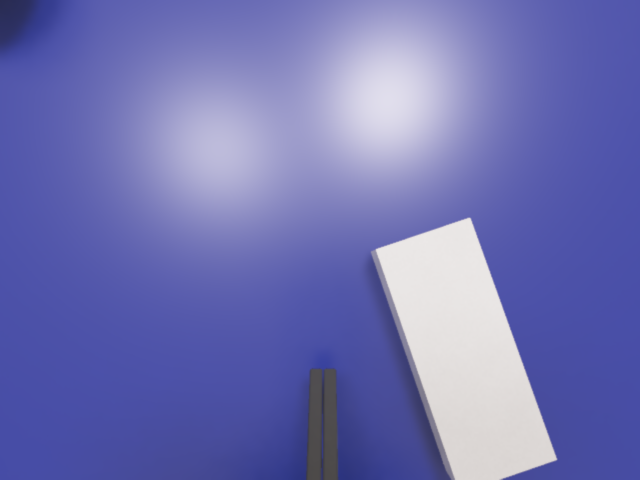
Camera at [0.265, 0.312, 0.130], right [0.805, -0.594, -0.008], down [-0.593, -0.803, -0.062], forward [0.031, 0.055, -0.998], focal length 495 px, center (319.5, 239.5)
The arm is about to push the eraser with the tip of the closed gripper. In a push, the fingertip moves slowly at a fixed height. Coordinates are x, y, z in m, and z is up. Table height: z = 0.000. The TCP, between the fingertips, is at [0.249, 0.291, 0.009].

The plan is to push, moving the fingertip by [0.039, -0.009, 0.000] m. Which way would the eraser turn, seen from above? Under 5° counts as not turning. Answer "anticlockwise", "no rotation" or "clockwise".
clockwise

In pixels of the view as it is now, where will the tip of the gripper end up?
[475, 312]

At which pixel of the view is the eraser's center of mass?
[457, 348]

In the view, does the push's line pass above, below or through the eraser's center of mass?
Above it

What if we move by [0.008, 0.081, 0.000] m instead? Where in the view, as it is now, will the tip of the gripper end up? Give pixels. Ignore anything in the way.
[157, 96]

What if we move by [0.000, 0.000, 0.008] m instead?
[322, 386]

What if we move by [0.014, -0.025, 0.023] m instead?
[460, 468]
